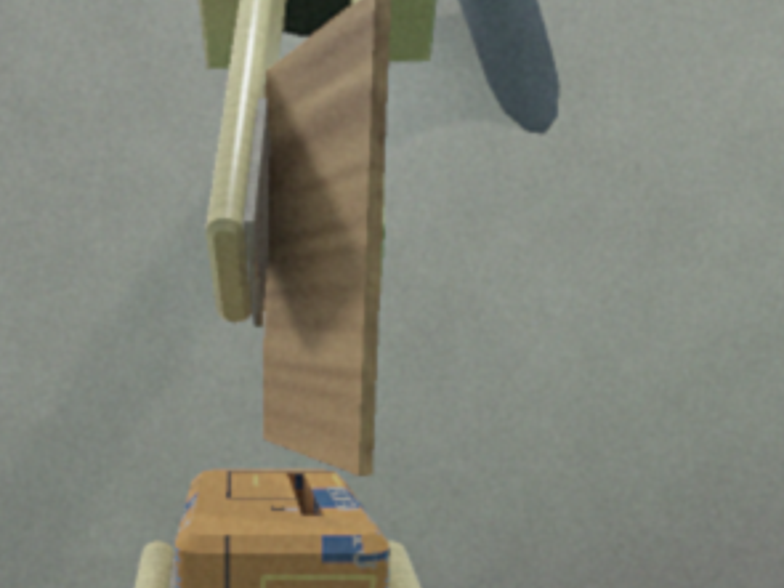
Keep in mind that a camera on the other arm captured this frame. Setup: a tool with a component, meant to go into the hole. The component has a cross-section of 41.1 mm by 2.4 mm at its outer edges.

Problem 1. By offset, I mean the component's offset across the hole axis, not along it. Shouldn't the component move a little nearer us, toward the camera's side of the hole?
No

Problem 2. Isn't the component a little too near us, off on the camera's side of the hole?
Yes

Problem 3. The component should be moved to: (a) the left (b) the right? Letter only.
a

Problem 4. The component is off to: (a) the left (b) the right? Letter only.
b
